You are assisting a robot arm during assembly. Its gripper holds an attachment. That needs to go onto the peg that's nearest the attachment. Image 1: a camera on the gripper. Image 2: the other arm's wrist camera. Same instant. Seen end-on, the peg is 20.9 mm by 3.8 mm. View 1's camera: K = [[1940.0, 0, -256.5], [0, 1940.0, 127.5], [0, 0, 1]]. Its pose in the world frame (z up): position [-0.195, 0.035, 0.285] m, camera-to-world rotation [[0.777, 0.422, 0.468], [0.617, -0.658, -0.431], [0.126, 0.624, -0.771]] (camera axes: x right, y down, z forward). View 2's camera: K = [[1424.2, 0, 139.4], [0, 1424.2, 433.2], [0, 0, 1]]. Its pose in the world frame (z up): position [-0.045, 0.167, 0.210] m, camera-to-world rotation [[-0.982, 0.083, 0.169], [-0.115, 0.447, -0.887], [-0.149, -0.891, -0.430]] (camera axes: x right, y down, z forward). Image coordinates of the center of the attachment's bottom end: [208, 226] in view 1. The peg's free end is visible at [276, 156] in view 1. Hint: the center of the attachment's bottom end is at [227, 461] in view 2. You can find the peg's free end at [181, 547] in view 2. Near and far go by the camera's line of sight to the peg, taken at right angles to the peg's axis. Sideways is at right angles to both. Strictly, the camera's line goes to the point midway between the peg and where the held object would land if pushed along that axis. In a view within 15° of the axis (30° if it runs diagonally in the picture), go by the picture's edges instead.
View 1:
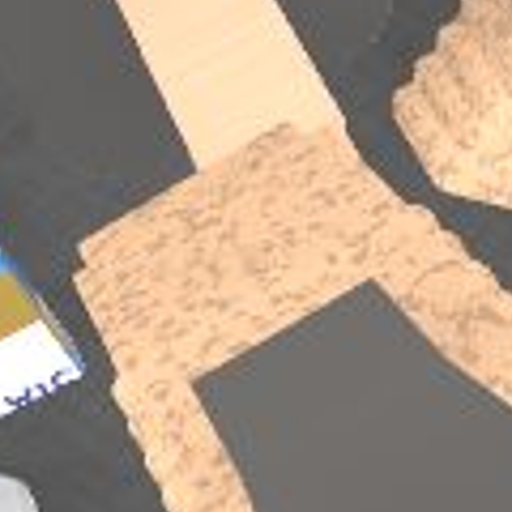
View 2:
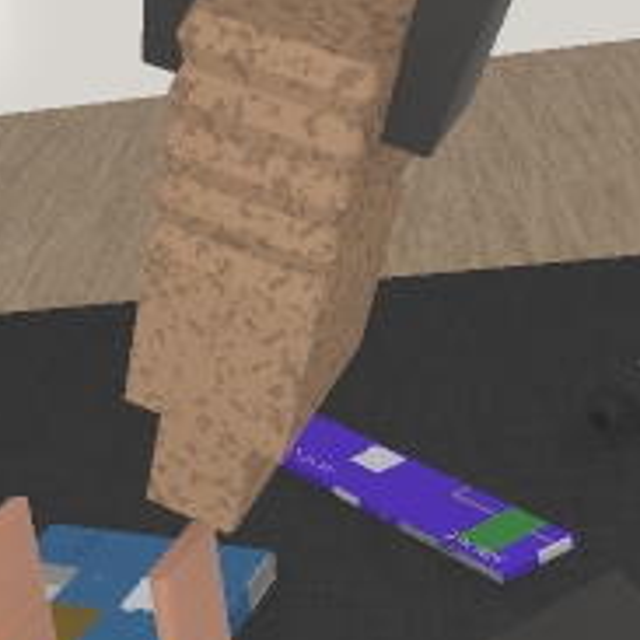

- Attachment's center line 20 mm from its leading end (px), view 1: [248, 284]
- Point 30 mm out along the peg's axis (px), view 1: [355, 305]
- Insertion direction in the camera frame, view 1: [-0.13, -0.62, 0.77]
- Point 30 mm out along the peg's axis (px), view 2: [155, 386]
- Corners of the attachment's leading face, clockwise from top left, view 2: [224, 394], [304, 426], [231, 536], [144, 498]
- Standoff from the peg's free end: 10.5 mm
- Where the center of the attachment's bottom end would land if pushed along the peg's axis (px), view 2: [234, 514]
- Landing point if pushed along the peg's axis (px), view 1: [185, 176]
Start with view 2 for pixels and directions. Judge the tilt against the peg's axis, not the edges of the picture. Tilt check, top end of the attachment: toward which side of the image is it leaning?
Right
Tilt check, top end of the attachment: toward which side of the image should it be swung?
Left
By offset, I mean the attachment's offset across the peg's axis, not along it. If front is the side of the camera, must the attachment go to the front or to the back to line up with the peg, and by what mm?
To the front, 8.4 mm.
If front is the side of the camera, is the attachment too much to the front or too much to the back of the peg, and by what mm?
Too much to the back, 8.4 mm.
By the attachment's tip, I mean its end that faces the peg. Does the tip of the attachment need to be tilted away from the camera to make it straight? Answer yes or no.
no
